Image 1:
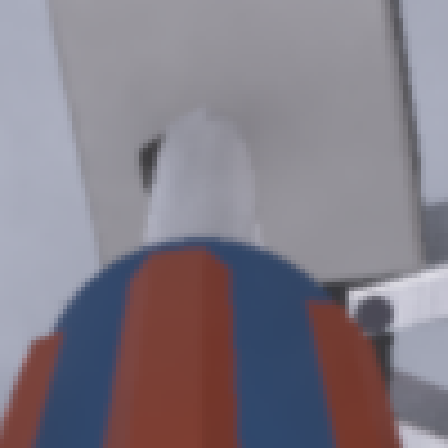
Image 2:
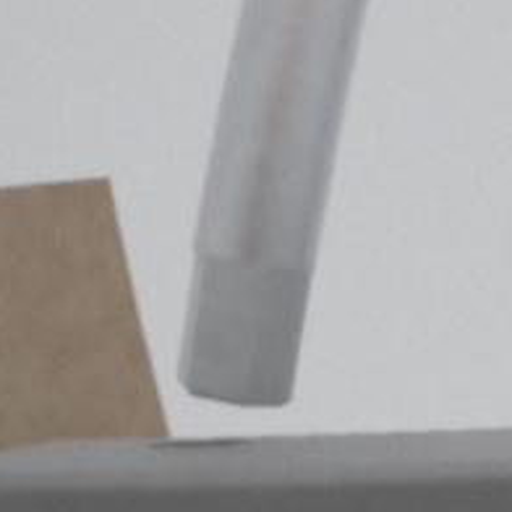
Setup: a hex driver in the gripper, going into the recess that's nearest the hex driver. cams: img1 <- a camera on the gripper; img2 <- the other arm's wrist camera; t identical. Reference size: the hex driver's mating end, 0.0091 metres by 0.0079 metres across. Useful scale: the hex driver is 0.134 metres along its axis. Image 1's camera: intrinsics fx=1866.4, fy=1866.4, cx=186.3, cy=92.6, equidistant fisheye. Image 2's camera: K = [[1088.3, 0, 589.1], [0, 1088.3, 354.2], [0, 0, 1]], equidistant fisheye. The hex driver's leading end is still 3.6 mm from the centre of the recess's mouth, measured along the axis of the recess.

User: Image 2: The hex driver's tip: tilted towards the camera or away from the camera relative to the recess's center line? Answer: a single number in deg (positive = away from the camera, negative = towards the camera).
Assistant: 9
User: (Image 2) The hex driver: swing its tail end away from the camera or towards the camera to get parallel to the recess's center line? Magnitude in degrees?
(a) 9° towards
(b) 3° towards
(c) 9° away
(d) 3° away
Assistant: c
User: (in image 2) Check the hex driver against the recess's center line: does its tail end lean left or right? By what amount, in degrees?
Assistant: Right, 10°
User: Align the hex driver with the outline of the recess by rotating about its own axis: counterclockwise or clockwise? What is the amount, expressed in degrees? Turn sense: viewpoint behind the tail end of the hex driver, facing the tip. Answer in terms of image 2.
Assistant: Counterclockwise, 9°
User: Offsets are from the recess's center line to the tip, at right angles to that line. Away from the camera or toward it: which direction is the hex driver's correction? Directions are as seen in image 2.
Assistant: Away from the camera.
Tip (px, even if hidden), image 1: (203, 148)
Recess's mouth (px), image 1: (179, 167)
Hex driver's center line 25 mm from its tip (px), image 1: (203, 200)
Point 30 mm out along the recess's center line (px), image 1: (146, 301)
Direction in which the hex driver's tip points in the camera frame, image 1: [0.01, -0.15, 0.99]
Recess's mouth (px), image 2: (199, 444)
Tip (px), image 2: (231, 396)
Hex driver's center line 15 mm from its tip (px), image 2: (266, 191)
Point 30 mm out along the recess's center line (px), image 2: (197, 58)
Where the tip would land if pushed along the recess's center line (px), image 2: (233, 446)
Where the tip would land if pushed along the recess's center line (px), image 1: (206, 135)
